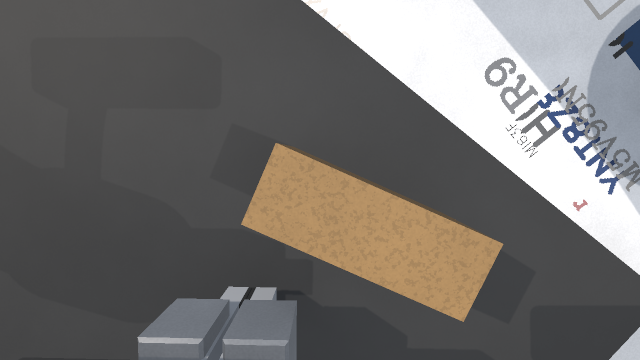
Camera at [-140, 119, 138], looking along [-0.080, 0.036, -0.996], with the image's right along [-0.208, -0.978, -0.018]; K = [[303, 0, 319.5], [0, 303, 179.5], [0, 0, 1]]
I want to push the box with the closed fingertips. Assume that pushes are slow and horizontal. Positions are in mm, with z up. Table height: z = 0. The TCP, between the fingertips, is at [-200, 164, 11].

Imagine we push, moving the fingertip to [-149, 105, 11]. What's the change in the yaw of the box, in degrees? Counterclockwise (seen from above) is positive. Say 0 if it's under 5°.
-55

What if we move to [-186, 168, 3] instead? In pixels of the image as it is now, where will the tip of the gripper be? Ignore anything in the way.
[240, 274]
